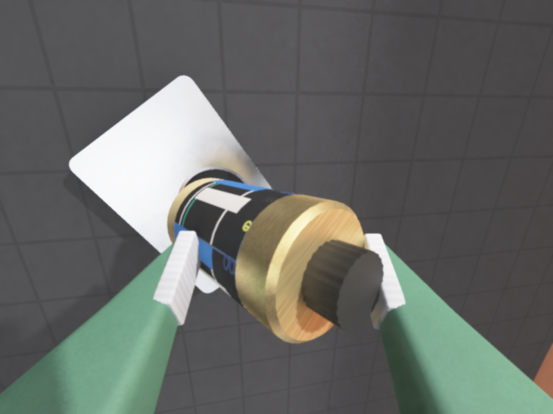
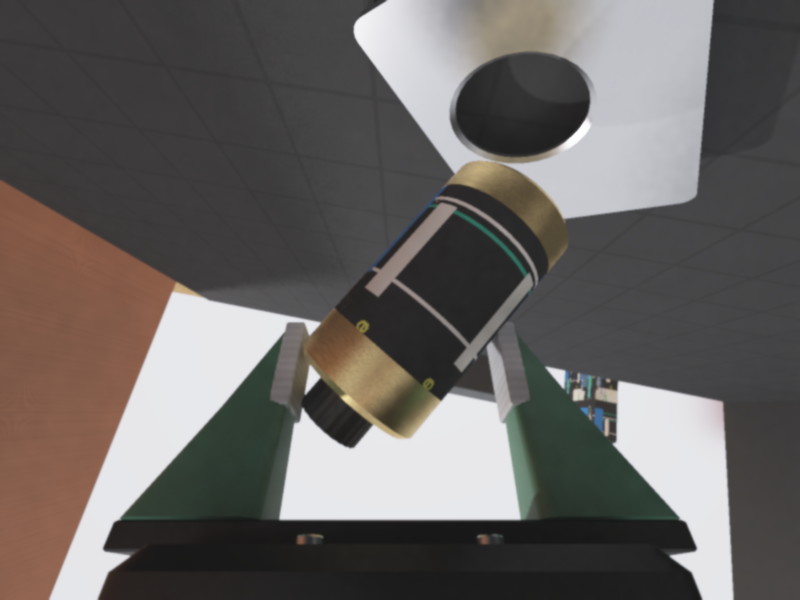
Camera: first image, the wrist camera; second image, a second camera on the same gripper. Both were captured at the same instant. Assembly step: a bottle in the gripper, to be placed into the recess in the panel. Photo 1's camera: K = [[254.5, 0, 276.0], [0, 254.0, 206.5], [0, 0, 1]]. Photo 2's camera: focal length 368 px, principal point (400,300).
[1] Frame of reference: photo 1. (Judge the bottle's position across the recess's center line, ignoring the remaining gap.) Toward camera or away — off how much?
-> 3 mm toward the camera.
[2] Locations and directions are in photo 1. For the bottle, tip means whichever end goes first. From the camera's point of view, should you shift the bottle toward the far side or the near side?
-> The far side
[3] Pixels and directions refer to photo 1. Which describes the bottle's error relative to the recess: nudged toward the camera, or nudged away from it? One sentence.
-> It's nudged toward the camera.
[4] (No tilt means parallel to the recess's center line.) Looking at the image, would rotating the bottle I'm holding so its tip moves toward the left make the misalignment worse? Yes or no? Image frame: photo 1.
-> Yes
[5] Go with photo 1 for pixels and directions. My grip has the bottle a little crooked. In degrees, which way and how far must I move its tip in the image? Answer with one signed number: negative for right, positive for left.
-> -28°
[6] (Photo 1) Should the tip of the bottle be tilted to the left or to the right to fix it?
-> The tip should be tilted to the right.
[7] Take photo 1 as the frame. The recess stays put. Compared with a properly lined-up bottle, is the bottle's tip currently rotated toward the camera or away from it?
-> The tip is rotated 13° away from the camera.
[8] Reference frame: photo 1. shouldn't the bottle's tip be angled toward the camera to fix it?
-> yes
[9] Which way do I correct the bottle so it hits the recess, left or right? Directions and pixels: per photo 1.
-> right
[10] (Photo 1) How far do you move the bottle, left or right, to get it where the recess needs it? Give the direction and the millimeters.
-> 3 mm right
